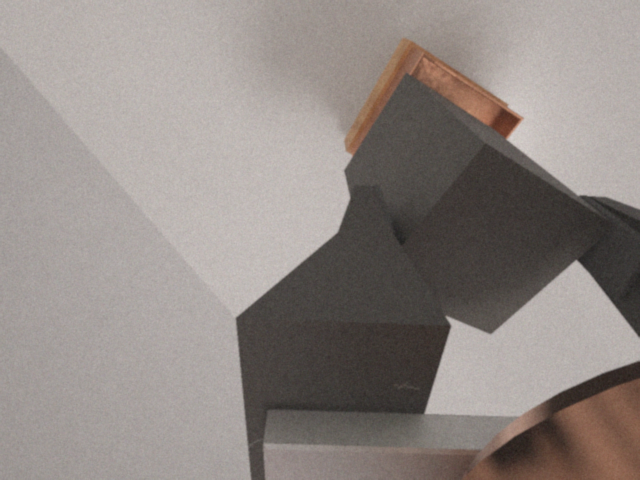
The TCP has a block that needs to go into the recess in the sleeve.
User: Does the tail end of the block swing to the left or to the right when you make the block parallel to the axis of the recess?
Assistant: Left
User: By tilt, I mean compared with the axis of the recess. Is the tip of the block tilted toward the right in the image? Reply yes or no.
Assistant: no
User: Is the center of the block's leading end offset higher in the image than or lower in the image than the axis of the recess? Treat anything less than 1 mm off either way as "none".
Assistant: none
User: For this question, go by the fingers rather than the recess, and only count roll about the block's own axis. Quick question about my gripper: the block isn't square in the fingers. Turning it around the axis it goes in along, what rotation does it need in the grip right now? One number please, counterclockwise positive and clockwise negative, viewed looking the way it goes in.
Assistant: 27°
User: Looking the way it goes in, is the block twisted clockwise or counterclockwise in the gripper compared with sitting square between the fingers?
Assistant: It's twisted clockwise in the gripper.
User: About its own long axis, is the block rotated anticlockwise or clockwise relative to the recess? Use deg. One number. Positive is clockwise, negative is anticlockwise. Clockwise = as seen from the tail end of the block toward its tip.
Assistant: 1
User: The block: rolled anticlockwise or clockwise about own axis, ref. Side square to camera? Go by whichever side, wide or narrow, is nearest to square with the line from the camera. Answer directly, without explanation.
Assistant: Anticlockwise
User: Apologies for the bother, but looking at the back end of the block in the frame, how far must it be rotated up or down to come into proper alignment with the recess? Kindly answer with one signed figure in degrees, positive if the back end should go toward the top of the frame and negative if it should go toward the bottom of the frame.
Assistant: +3°
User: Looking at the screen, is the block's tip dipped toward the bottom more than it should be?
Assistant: No
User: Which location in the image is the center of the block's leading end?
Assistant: x=417, y=150
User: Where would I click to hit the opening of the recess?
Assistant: x=436, y=143
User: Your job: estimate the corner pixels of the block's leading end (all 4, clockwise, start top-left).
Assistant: x=406, y=71, x=493, y=129, x=425, y=212, x=343, y=170
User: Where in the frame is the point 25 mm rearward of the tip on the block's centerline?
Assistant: x=432, y=172
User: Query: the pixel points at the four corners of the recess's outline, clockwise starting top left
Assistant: x=424, y=56, x=521, y=119, x=446, y=212, x=357, y=165
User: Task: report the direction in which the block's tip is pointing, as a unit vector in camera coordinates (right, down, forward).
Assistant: [-0.05, -0.57, 0.82]
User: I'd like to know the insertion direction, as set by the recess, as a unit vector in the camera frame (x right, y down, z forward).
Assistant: [0.00, -0.53, 0.85]
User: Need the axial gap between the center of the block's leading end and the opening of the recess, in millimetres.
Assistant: 13 mm
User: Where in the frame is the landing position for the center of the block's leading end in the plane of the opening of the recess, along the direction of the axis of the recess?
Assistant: x=411, y=141
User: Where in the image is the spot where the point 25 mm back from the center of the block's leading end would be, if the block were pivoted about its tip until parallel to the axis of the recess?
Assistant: x=429, y=169
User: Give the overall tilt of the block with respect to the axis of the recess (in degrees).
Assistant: 4 deg
